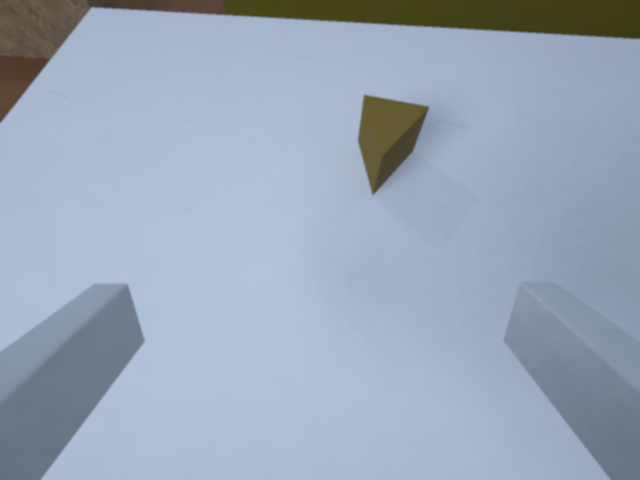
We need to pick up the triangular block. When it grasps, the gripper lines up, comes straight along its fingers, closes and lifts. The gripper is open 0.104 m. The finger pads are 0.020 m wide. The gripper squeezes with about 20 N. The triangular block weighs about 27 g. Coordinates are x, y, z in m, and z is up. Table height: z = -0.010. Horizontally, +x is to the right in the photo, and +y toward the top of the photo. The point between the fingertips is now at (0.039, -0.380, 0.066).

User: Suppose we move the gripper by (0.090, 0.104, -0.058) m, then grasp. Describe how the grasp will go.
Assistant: A finger hits the triangular block on the way in.

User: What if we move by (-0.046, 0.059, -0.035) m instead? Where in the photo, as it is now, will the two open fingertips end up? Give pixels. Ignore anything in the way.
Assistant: (112, 205) and (335, 203)

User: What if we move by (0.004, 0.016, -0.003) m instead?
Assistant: (167, 264) and (504, 262)

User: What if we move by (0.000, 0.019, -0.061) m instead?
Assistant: (215, 304) and (431, 303)

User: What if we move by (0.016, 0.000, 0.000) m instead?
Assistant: (195, 314) and (570, 313)

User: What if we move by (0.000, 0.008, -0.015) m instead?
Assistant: (167, 300) and (480, 299)
